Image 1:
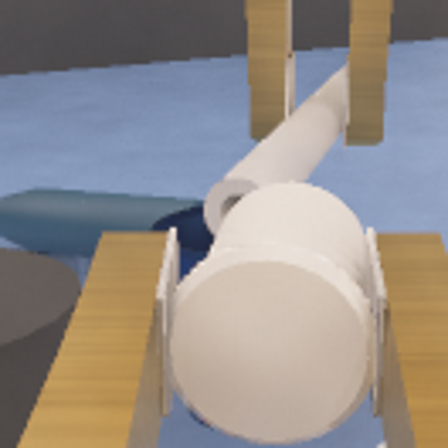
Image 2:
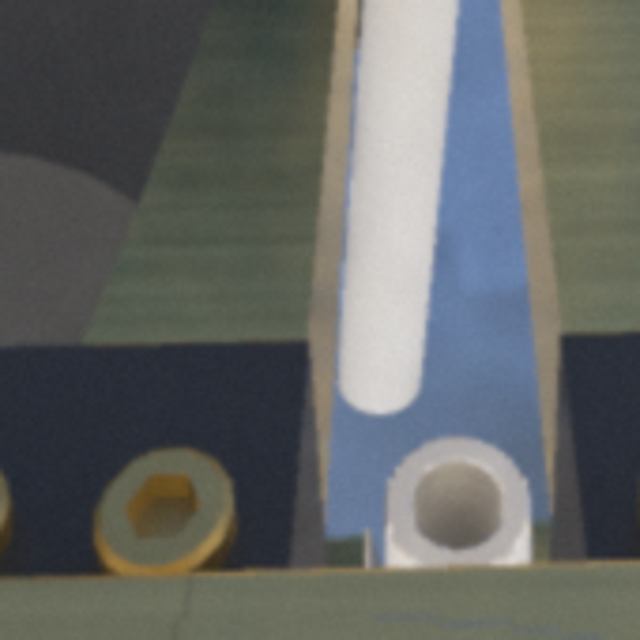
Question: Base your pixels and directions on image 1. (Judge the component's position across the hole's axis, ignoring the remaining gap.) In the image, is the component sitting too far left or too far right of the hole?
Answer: Left

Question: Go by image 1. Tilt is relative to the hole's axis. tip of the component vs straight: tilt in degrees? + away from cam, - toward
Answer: -2°

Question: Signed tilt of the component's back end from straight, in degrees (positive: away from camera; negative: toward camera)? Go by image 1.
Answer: +2°

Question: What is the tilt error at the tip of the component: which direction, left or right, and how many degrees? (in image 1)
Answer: Left, 6°

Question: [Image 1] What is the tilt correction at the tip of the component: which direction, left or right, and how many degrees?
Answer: Right, 6°

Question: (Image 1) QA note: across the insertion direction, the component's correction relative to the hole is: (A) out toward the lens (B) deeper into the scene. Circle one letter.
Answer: A

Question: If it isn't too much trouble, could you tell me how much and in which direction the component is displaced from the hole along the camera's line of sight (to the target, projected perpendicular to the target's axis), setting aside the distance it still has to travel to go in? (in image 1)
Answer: 4 mm away from the camera
